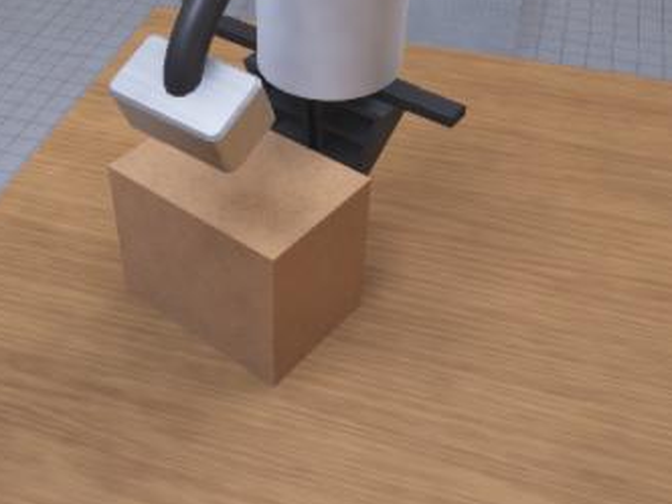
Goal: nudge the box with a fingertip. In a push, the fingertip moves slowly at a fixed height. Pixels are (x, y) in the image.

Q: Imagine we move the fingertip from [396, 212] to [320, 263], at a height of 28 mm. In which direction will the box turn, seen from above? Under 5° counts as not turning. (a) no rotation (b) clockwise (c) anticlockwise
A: b
